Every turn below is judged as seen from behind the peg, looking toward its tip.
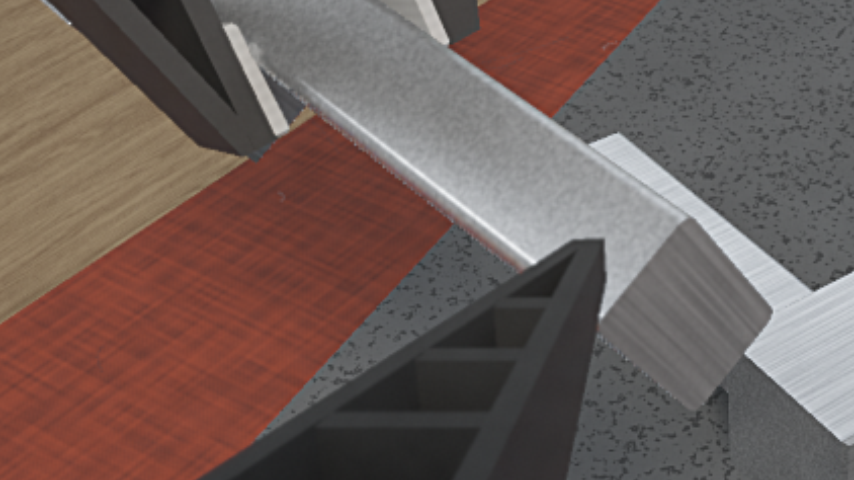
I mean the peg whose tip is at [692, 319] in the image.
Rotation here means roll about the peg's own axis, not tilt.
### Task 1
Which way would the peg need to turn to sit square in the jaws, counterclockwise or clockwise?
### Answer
Counterclockwise
